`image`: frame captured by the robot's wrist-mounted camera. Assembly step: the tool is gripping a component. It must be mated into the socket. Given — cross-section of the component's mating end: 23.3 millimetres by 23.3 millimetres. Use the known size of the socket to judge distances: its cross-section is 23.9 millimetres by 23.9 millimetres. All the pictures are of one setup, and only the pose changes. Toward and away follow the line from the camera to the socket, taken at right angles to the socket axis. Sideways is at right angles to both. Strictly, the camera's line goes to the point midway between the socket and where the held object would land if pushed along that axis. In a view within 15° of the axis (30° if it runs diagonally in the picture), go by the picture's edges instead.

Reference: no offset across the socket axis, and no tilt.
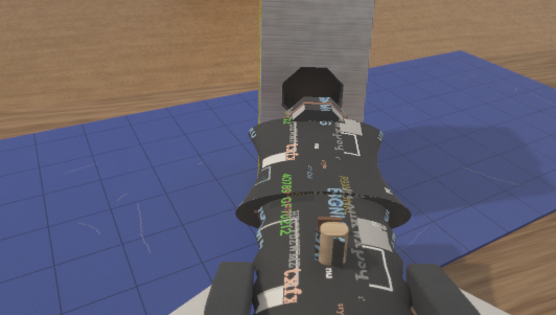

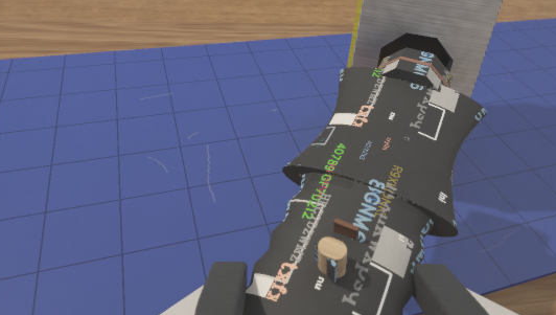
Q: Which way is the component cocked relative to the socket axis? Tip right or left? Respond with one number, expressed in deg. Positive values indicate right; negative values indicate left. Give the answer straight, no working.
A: 16
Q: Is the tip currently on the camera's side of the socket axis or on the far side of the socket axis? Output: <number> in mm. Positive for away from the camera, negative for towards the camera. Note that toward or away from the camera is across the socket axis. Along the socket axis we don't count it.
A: -3
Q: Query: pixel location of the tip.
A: [416, 75]
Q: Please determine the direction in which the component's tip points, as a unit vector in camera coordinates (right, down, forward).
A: [0.41, -0.61, 0.68]

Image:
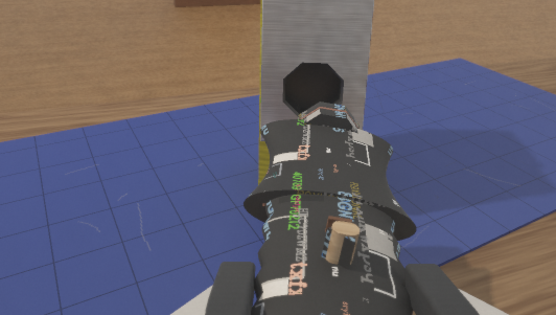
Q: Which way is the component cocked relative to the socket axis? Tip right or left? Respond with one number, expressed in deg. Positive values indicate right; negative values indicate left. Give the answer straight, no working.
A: 3
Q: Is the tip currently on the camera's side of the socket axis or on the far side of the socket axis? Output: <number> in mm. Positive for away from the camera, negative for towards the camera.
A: 5
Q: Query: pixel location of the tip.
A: [326, 130]
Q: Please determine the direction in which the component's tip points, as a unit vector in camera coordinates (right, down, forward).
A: [0.02, -0.33, 0.94]

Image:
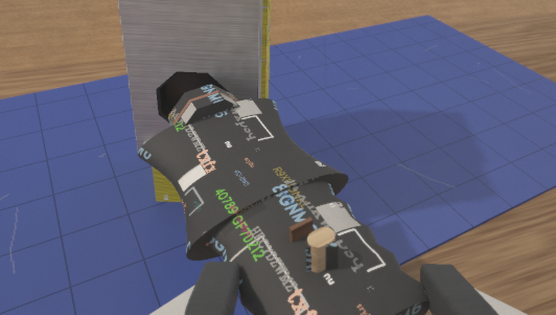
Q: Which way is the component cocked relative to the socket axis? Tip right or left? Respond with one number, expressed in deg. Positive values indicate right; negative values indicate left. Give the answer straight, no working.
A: -29
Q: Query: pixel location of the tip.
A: [202, 114]
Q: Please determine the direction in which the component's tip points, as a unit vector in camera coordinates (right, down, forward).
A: [-0.53, -0.43, 0.73]
